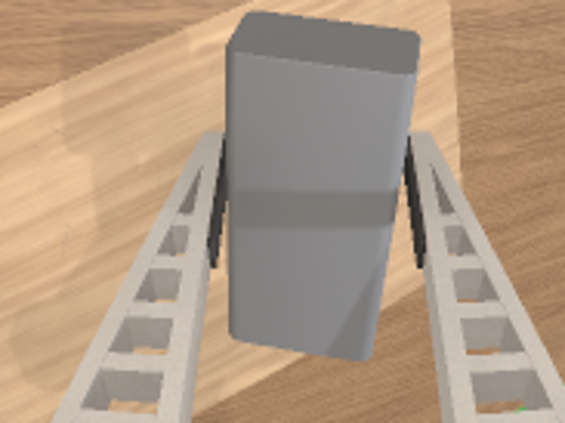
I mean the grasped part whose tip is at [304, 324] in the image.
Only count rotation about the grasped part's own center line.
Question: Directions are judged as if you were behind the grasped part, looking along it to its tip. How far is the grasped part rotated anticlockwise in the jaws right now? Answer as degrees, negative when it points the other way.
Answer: -9.5

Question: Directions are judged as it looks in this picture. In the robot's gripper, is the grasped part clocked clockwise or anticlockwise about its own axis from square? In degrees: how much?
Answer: clockwise, 9.5°

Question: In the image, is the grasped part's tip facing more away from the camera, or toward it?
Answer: away

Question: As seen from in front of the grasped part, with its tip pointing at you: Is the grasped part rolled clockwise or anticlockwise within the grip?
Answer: anticlockwise

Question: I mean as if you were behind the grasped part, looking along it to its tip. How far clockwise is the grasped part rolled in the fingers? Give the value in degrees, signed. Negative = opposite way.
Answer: 9.5
